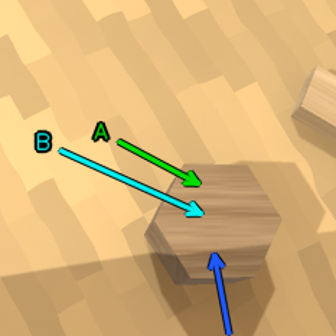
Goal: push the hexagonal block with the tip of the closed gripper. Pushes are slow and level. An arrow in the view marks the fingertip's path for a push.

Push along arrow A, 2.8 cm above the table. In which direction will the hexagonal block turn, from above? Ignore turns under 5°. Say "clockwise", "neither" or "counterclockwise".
clockwise

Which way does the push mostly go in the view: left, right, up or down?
right

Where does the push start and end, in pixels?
From (119, 141) to (197, 183)
